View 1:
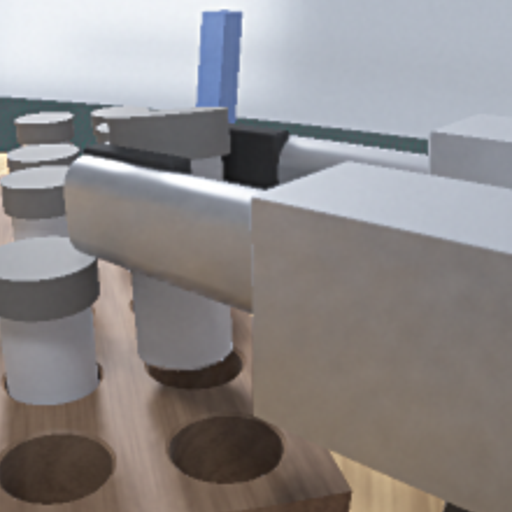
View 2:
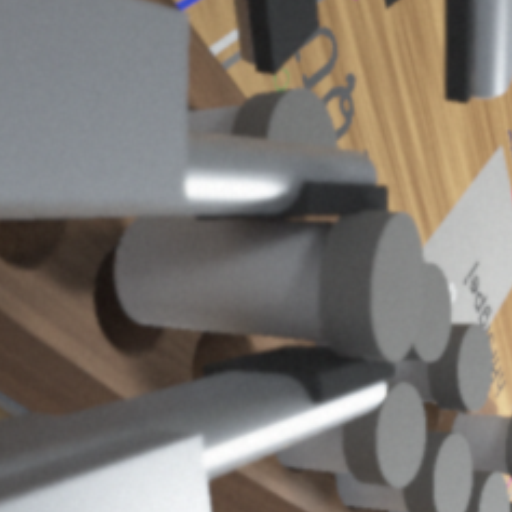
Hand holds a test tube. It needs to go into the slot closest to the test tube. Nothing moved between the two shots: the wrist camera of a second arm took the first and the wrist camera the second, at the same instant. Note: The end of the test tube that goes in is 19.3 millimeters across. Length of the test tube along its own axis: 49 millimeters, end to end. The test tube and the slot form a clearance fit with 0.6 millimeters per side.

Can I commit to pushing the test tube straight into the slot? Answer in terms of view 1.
Not yet. Swing the test tube's back end 2 degrees right and 8 degrees towards the camera, pivoting on its tip. Shift the test tube 2.0 mm right and 5.7 mm away from the camera. Then slide it straight in.
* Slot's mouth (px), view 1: (195, 362)
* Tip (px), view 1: (185, 353)
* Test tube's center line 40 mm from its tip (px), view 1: (171, 158)
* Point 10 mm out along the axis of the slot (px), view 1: (194, 321)
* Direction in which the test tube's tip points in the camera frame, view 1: [0.09, 0.98, 0.17]
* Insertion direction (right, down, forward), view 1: [0.07, 0.95, 0.31]
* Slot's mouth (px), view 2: (135, 297)
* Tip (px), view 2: (144, 267)
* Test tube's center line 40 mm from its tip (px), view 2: (346, 283)
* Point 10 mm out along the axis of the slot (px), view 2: (175, 297)
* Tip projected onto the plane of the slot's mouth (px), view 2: (124, 268)
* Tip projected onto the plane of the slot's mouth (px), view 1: (185, 376)

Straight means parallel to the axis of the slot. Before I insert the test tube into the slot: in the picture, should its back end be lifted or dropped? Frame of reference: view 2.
Lifted

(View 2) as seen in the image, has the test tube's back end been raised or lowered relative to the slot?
it's been lowered.
